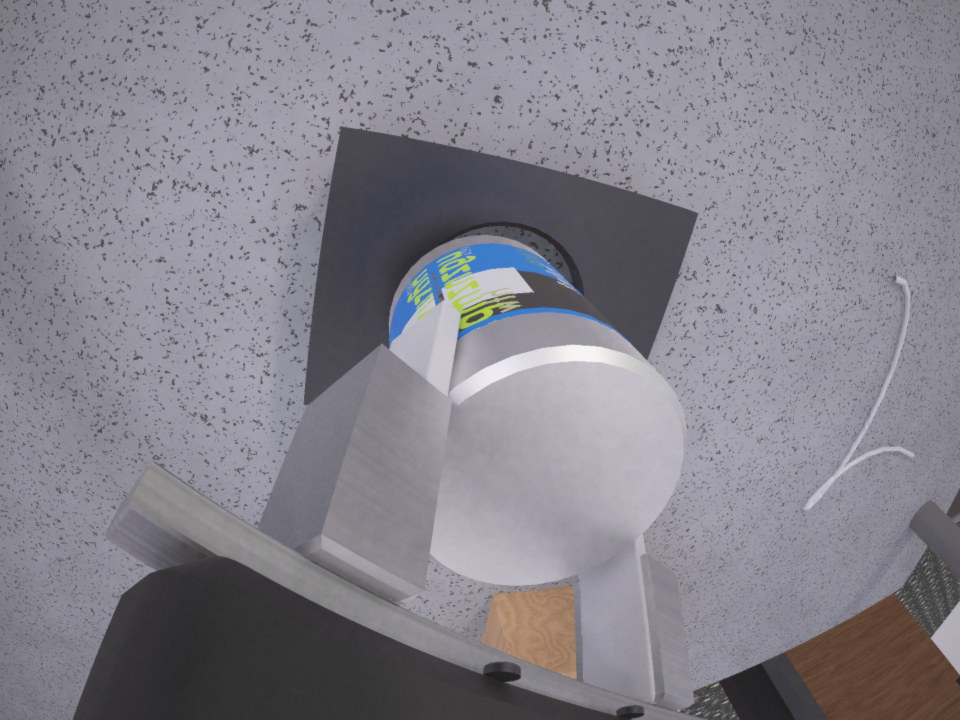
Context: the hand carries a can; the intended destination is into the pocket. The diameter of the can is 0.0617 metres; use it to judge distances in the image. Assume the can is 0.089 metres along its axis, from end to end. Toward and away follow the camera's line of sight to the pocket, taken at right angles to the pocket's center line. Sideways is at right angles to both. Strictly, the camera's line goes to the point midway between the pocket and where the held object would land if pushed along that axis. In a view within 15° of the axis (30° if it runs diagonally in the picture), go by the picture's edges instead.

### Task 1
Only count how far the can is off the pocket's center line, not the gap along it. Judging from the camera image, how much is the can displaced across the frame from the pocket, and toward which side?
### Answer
7.0 mm toward the left
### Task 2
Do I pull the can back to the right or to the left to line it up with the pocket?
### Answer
right
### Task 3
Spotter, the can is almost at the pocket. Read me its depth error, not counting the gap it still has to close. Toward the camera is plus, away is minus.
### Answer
+6.0 mm
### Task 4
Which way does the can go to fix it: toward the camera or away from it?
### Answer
Away from the camera, 6.0 mm.
